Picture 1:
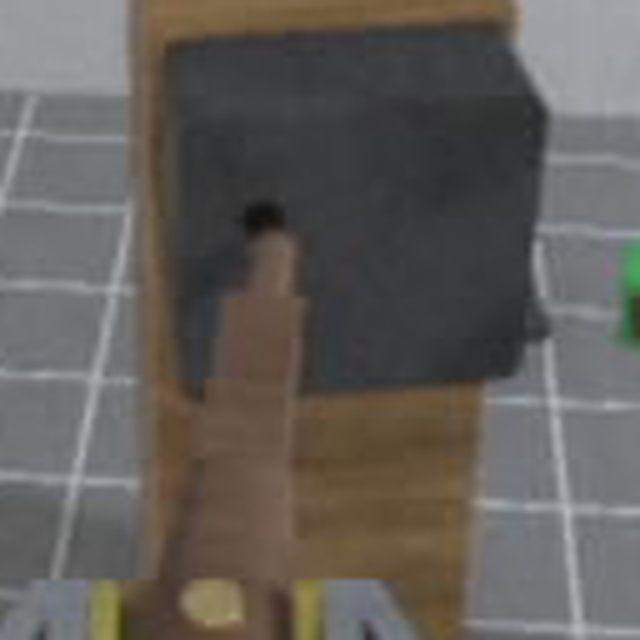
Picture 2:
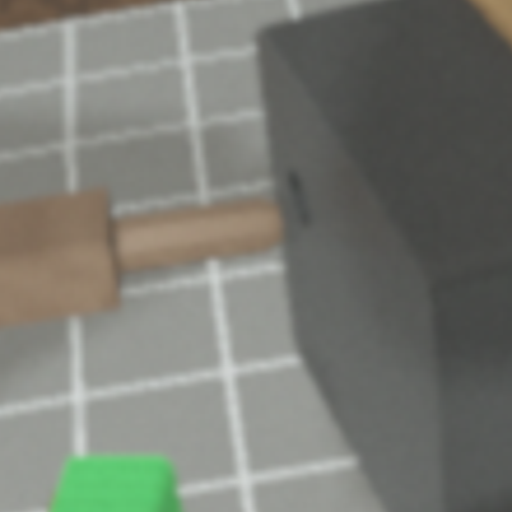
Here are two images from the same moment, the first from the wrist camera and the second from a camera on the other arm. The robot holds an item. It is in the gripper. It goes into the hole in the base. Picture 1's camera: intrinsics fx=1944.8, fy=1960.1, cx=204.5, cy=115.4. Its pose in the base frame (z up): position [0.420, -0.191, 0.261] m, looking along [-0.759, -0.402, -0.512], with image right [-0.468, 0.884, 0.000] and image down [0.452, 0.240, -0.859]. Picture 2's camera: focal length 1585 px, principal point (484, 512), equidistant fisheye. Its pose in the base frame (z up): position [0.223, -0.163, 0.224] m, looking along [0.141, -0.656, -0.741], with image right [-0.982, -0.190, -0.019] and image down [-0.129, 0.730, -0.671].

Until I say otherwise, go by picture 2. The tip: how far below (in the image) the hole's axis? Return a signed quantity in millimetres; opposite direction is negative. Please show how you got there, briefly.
Tip at (280, 222), hole at (299, 198)
Gap along the axis ≈ 2.1 mm
Pushed straight in, it lands at (304, 216)
Its miss has a component of 18.7 px toward the bottom of the picture
Scale that way ≈ 11.5 px/mm
Offset = 18.7 / 11.5 = 1.6 mm
Answer: 1.6
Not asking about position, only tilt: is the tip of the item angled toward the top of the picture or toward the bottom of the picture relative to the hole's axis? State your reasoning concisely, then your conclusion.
Tip at (280, 222)
20 mm back along its center line: (52, 256)
If it were straight, that would be at (58, 290)
The difference has a component of 34.1 px toward the top of the picture
At about 11.68 px/mm, that's 34.1 / 11.68 = 2.9 mm
Its tail end leans asin(2.9 / 20) = 8° that way, so its tip points toward the bottom of the picture
Answer: Down
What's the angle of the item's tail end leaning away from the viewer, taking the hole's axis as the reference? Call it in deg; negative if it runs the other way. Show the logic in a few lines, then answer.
If it were straight, the item would be seen about 79° from end-on
It's seen about 89° from end-on
Its tail end leans 89 - 79 = 10° away from the viewer, so its tip points toward the viewer
Answer: 10
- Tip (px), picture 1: (274, 242)
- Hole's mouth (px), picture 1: (262, 222)
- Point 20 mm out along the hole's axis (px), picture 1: (292, 334)
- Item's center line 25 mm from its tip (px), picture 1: (253, 388)
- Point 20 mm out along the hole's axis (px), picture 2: (76, 264)
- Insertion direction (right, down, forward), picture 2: [0.91, -0.32, 0.26]
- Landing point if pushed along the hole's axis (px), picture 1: (271, 231)
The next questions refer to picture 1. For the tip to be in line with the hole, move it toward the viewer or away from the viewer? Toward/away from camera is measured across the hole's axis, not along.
Toward
